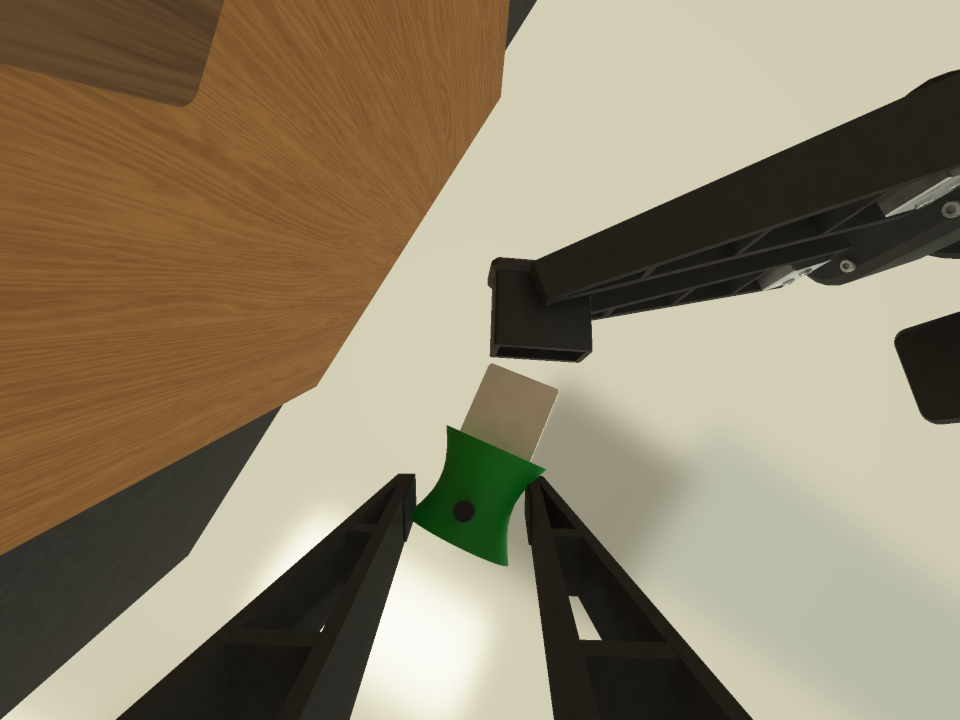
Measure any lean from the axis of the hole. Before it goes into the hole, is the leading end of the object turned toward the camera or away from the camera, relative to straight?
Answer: toward

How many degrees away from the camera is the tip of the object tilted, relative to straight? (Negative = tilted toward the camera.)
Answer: -3.8°

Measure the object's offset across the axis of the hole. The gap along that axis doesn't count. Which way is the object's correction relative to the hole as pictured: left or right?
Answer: Right

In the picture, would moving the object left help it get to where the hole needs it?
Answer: No

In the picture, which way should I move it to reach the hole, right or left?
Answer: right

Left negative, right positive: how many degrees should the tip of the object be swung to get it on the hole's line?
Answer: -21.9°

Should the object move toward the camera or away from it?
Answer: toward
